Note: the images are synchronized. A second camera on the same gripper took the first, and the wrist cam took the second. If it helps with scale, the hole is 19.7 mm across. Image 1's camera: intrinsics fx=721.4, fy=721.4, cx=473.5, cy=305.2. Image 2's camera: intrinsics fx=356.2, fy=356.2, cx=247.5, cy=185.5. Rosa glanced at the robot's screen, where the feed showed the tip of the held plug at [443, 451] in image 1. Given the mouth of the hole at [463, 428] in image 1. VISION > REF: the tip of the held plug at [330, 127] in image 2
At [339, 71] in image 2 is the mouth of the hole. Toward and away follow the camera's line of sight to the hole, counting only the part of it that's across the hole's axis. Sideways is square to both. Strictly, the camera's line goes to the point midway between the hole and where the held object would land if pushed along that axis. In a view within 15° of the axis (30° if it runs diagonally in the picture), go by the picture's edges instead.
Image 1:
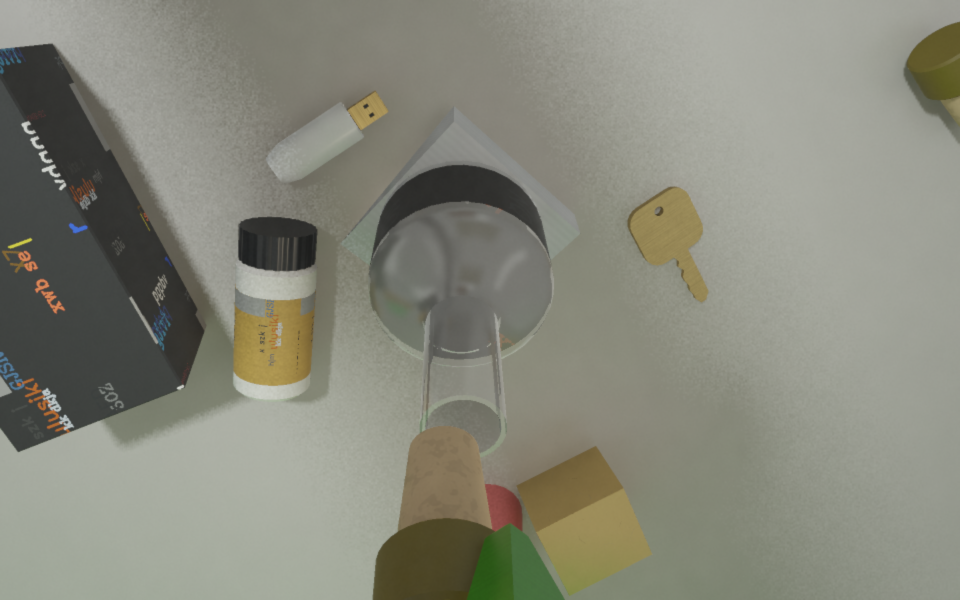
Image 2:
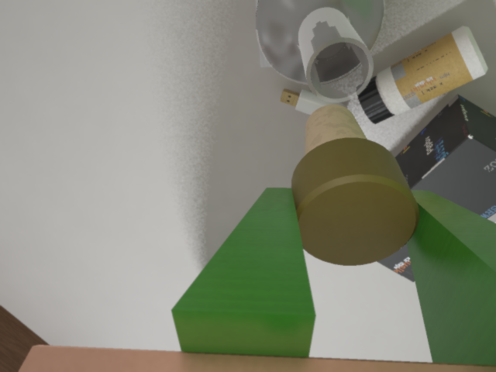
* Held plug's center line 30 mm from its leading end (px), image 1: [445, 563]
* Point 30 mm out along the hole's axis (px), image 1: [464, 521]
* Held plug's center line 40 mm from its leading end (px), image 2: [350, 208]
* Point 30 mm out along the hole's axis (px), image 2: [355, 110]
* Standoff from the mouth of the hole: 19.4 mm
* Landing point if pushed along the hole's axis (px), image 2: [323, 102]
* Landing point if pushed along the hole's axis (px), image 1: [444, 396]
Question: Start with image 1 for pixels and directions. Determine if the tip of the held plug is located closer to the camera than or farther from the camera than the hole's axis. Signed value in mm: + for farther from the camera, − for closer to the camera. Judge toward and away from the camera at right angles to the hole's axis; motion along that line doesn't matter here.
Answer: -11.0
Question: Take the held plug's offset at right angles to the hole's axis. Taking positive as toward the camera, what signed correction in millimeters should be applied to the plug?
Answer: -11.0 mm
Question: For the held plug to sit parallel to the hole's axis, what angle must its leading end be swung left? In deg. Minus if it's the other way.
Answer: -1
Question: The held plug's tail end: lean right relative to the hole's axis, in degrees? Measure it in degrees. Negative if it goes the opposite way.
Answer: +1
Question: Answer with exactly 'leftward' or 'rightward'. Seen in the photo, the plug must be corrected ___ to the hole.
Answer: rightward
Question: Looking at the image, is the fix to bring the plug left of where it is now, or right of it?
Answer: The fix is to bring it right.
